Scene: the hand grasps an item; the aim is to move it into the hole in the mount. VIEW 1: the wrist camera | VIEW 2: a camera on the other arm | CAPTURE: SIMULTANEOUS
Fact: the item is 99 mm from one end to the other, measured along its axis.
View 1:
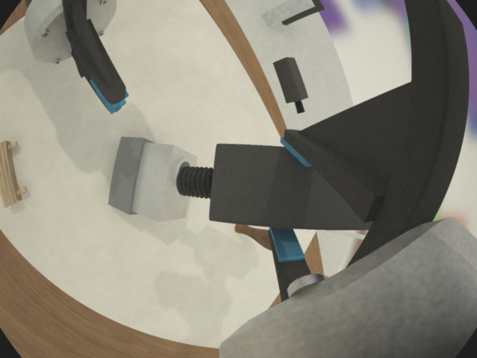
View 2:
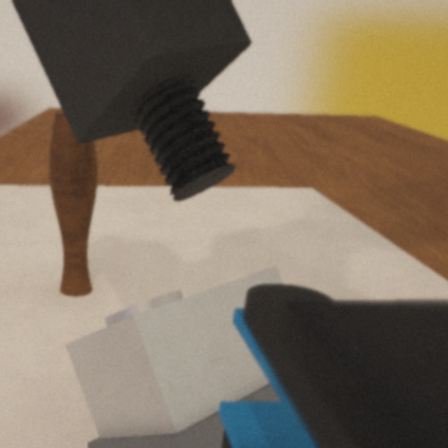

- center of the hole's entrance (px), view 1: [184, 172]
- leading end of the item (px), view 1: [183, 180]
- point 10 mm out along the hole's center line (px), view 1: [196, 174]
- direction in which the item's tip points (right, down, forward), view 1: [-0.97, -0.07, 0.22]
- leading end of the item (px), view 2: [204, 186]
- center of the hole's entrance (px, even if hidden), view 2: [142, 304]
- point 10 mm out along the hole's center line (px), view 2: [129, 269]
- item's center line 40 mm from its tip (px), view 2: [127, 22]
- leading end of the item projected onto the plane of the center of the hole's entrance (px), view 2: [234, 265]
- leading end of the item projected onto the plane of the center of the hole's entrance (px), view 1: [156, 175]
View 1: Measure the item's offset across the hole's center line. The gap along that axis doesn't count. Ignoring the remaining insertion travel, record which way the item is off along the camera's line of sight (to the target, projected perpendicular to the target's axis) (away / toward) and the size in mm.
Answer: Toward, 30.1 mm
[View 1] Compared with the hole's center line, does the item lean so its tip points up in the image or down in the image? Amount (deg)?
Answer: down, 6°
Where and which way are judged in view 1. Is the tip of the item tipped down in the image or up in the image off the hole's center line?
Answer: down
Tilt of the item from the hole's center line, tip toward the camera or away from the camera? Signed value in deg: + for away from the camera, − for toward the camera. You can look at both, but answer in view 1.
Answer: -1
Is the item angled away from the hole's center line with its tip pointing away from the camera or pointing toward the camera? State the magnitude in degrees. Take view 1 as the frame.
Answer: toward, 1°
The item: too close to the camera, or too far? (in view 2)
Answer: Too close
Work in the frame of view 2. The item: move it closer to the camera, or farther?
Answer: Farther
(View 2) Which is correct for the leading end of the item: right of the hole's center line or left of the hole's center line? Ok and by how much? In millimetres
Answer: right, 24.3 mm
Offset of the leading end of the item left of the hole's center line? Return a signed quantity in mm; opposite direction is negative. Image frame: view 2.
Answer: -24.3
